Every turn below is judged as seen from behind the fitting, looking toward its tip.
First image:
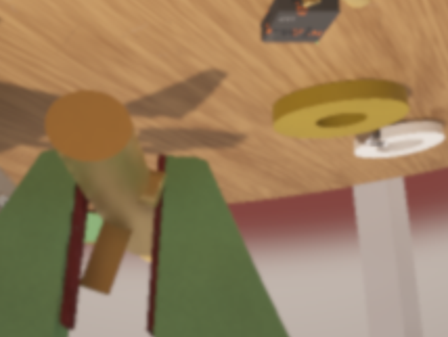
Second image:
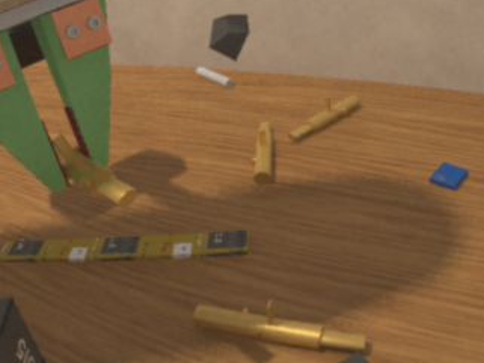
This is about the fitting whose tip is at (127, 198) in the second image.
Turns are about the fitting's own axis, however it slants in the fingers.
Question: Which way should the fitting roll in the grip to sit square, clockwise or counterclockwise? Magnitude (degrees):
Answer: counterclockwise, 14°
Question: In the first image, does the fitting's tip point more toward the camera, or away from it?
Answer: away
